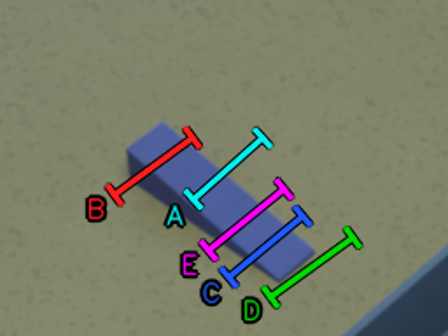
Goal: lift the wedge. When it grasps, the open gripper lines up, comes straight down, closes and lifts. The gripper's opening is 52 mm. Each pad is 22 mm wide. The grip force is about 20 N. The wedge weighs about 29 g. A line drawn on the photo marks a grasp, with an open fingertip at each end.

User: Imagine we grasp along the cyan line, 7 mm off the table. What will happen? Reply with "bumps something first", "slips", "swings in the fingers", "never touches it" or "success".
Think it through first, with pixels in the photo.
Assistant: Open fingertips: (193, 199) and (262, 137)
Way in: a finger hits the wedge at (174, 175).
Answer: bumps something first
